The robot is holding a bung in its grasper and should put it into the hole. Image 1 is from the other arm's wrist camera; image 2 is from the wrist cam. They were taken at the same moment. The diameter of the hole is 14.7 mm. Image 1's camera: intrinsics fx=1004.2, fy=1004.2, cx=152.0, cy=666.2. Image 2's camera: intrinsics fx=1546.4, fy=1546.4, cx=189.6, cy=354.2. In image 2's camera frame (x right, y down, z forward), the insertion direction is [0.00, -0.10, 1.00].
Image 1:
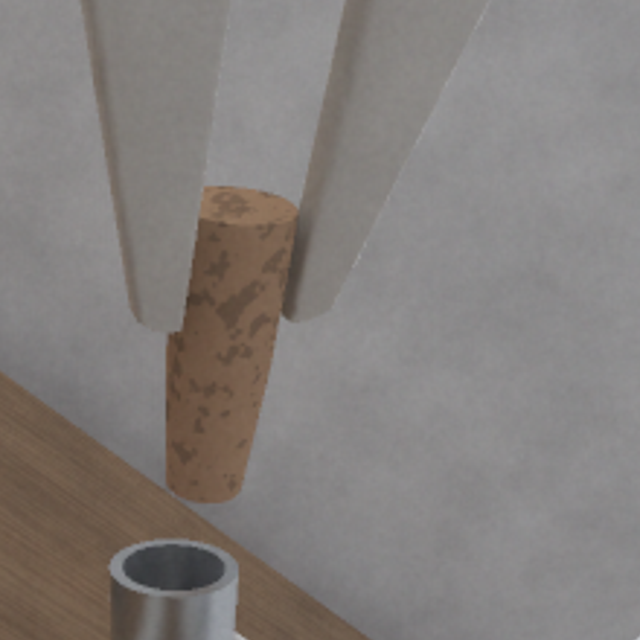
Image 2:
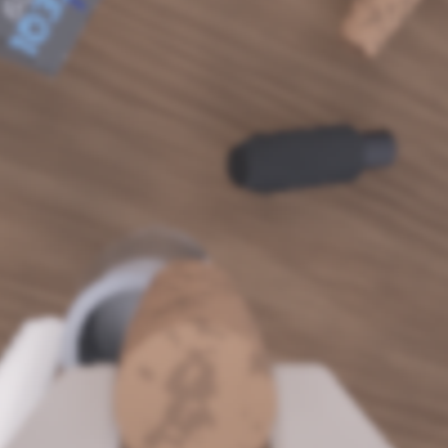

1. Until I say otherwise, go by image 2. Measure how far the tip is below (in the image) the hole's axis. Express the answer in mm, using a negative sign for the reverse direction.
-5.8

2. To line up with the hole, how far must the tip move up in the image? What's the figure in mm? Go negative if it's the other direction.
-5.8

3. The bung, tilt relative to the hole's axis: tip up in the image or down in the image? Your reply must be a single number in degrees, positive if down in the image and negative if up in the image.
-9.5

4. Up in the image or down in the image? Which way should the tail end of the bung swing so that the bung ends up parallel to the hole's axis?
Up

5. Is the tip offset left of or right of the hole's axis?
Right
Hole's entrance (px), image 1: (174, 566)
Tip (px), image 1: (203, 483)
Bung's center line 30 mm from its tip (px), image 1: (229, 271)
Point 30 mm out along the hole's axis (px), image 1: (179, 352)
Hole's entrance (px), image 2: (137, 349)
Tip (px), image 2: (190, 305)
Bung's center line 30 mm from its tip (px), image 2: (194, 378)
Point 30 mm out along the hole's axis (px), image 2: (128, 377)
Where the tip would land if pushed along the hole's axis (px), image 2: (190, 300)
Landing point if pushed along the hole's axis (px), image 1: (201, 544)
